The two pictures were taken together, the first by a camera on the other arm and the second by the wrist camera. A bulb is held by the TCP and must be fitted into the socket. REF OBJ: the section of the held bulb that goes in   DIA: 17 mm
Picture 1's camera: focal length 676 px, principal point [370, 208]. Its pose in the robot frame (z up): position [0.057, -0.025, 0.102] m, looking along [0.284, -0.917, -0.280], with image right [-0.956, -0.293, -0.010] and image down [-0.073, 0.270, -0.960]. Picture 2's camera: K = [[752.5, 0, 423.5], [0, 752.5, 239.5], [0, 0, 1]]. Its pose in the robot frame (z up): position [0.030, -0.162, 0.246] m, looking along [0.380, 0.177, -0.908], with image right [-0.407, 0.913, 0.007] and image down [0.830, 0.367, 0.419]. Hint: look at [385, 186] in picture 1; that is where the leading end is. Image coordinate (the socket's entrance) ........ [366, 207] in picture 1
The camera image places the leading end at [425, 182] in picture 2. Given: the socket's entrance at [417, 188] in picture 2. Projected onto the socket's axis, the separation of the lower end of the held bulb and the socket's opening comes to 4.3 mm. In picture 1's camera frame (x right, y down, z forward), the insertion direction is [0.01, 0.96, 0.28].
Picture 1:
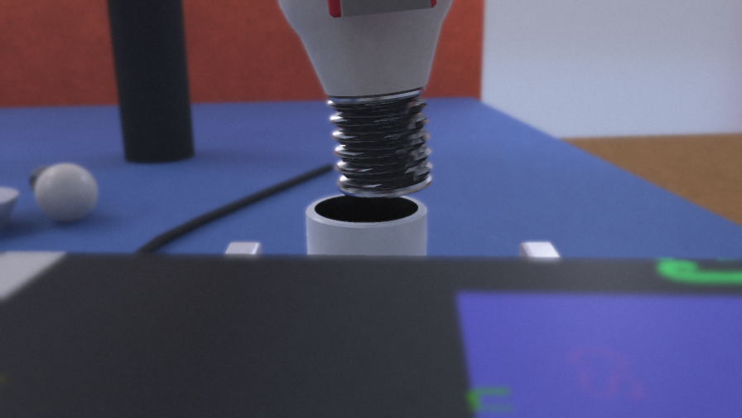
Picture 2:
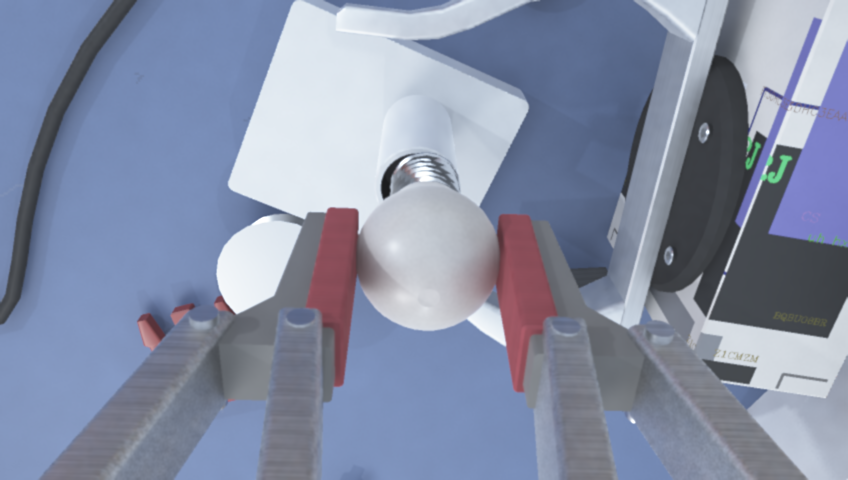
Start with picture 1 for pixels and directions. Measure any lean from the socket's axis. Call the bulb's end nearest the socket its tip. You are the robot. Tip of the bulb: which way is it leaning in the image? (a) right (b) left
a
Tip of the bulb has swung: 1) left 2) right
2
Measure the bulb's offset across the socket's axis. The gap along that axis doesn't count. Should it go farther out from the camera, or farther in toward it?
Farther out from the camera, 1.6 mm.
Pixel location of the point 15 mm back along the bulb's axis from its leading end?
[377, 99]
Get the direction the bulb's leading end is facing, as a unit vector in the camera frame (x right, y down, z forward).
[0.10, 0.95, 0.29]
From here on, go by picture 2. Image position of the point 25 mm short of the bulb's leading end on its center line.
[426, 232]
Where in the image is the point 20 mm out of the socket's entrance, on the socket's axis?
[417, 219]
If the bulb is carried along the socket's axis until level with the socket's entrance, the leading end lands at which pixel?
[425, 176]
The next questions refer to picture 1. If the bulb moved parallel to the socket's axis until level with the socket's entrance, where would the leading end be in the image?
[385, 209]
